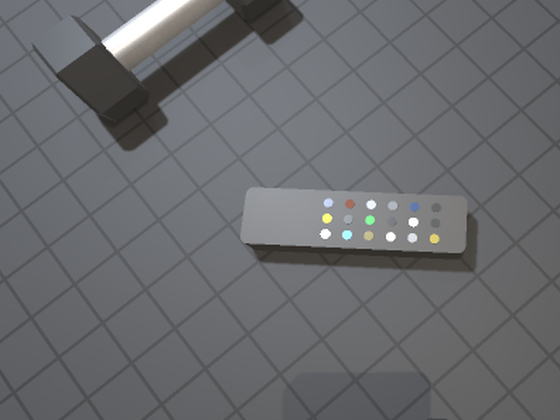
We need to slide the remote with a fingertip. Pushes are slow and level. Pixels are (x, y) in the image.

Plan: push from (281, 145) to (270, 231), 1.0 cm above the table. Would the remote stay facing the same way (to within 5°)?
No
